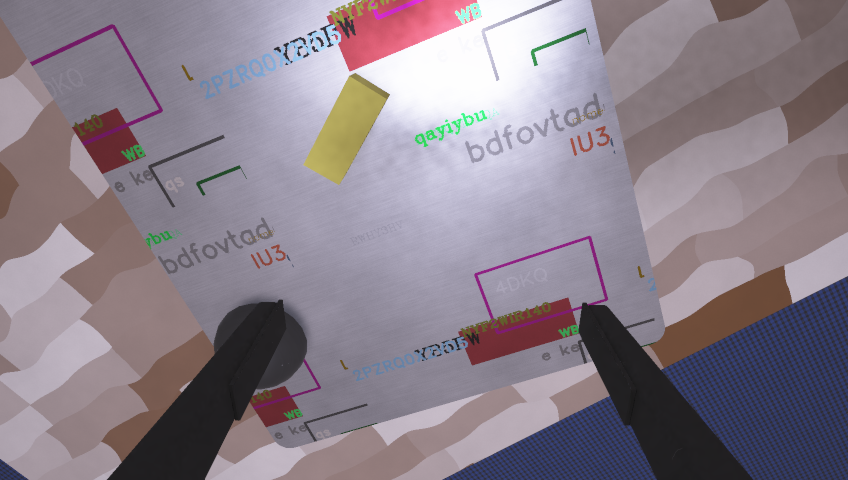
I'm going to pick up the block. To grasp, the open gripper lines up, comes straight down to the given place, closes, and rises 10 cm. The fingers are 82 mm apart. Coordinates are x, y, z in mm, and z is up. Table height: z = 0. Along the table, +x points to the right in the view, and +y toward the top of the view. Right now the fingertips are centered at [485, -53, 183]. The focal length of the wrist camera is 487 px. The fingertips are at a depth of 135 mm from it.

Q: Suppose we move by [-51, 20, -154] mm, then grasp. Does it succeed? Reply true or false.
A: false

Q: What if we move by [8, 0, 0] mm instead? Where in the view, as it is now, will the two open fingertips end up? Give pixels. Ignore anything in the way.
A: [314, 314] and [610, 317]

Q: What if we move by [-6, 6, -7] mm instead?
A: [266, 281] and [553, 284]

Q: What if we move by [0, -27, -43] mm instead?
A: [325, 316] and [540, 318]

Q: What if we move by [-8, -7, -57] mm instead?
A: [306, 253] and [515, 254]

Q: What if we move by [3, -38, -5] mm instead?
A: [311, 410] and [570, 413]

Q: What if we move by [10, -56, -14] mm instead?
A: [341, 430] and [577, 434]
